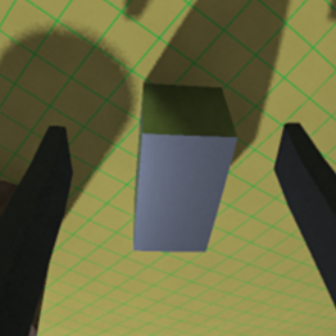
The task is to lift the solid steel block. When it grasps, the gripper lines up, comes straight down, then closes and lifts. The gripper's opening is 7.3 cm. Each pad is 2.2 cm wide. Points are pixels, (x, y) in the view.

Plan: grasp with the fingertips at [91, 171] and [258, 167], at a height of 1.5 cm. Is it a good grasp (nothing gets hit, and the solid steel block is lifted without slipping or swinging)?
Yes
